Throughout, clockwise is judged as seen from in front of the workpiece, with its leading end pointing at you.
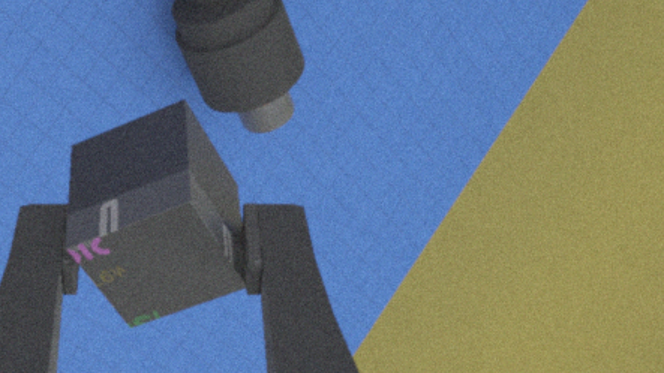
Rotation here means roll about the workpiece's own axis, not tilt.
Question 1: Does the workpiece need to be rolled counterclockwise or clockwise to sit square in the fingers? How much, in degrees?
counterclockwise, 27°
